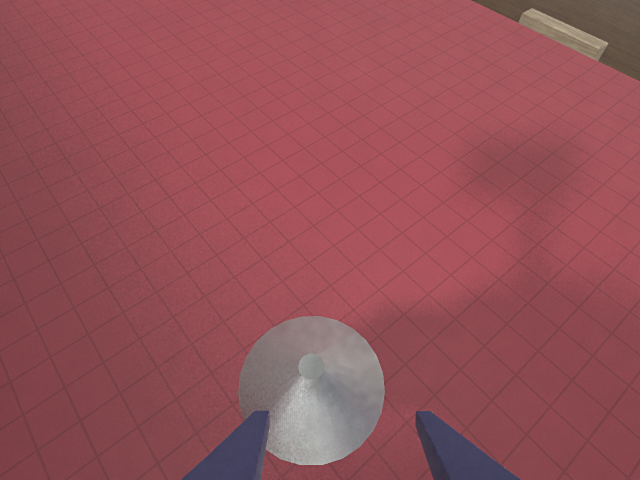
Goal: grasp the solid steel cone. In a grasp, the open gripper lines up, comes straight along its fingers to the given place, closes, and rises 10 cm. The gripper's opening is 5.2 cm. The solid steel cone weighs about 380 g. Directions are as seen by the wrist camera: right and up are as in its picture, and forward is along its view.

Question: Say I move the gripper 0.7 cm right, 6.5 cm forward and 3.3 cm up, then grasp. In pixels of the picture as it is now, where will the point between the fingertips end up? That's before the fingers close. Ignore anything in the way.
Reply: (350, 299)

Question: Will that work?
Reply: No

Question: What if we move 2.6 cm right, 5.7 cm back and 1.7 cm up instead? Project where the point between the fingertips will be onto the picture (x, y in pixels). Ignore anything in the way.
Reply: (474, 452)

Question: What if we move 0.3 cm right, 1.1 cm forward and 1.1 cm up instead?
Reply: (350, 377)

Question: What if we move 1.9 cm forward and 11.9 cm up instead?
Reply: (340, 102)

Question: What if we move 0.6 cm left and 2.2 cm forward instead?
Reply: (325, 394)

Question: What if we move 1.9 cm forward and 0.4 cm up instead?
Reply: (340, 386)

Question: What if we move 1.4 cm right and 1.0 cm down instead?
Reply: (381, 445)

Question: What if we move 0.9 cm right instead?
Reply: (367, 417)
